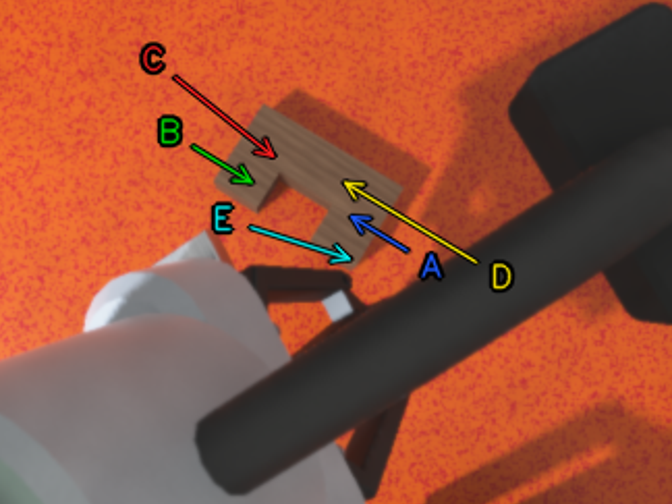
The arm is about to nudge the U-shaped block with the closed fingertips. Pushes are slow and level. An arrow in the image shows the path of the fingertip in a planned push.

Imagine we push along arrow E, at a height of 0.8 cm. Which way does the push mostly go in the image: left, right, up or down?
right

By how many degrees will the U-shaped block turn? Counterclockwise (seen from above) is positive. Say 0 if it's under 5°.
24
